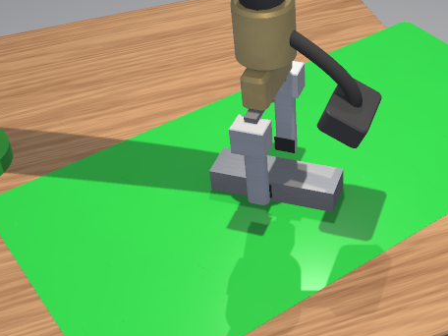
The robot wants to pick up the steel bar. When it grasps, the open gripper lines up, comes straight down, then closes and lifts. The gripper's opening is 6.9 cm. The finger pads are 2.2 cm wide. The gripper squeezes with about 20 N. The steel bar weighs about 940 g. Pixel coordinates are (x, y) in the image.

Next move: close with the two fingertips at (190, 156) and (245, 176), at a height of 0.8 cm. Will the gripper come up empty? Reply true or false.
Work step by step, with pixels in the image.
Way in: a finger hits the steel bar at (239, 170).
Answer: true
